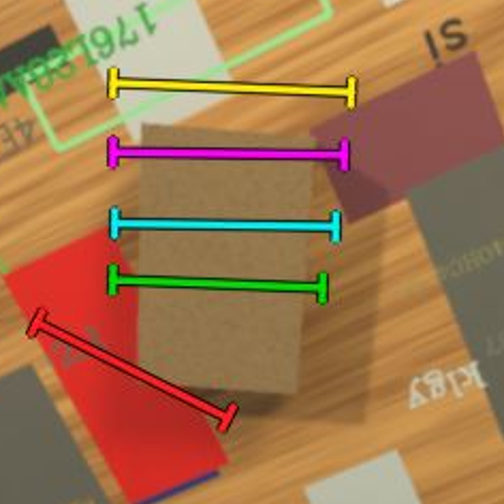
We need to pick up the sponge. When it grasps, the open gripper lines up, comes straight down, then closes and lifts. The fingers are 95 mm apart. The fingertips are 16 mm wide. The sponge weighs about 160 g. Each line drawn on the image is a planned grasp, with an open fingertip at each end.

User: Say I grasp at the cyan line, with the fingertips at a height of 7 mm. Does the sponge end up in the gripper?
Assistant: Yes
